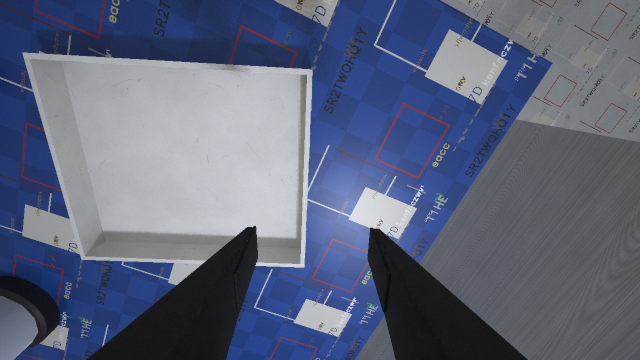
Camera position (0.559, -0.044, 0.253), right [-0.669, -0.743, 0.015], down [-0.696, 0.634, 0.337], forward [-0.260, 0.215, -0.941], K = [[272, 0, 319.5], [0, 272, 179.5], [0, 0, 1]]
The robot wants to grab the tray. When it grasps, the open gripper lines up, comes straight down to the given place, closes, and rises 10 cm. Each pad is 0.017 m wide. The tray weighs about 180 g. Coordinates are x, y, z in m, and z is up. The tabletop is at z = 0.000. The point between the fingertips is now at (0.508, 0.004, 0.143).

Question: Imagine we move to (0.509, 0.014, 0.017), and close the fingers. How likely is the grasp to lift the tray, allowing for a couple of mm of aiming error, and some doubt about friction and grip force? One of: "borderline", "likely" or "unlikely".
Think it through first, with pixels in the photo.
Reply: Open fingertips: (277, 170) and (334, 171)
Their height above the table: 0.017 m
Way in: clear.
The fingers overlap it by 0.013 m from their tips.
Width at the pads: 0.004 m
Once gripped, the pads press on it head-on.
Weight: about 180 g
Center of mass: (194, 167), 0.105 m horizontally from the middle of where it's gripped
The pads can hold that.
Answer: likely

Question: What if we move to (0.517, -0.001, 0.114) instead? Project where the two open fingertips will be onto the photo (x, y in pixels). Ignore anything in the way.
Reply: (263, 196) and (357, 198)

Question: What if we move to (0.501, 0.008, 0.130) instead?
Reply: (268, 241) and (367, 242)
